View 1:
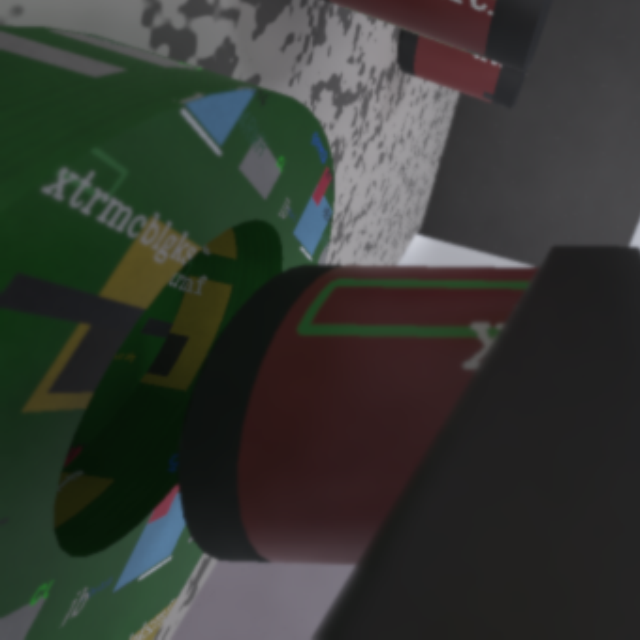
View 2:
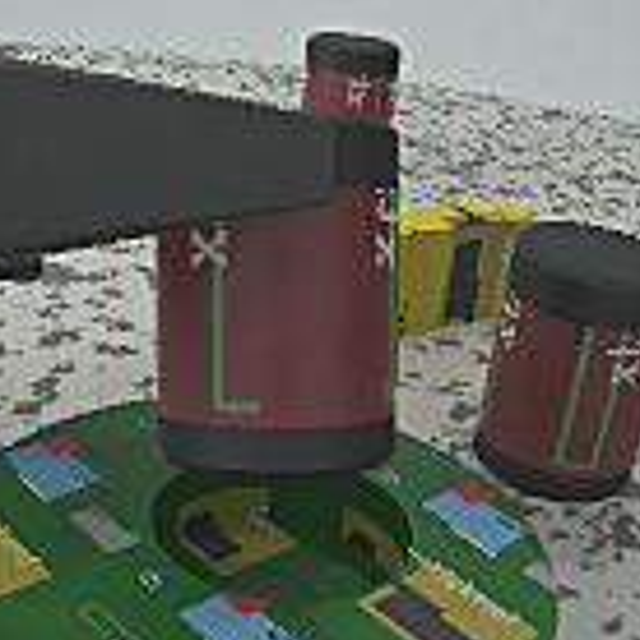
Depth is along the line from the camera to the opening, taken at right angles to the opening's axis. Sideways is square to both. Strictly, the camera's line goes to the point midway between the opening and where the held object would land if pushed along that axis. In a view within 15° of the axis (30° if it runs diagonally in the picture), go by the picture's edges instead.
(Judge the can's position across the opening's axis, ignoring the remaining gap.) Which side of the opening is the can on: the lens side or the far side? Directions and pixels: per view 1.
the lens side
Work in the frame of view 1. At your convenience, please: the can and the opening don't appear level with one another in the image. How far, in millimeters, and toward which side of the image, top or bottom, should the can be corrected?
Toward the top, 2.2 mm
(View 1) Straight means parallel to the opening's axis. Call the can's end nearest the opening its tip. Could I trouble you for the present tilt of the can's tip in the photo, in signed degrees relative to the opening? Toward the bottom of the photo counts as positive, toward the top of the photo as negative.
+8.6°
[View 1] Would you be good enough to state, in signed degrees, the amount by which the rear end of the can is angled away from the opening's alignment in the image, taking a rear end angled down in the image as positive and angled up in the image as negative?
-8.6°
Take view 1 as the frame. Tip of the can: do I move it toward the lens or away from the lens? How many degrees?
Toward the lens, 19.3°
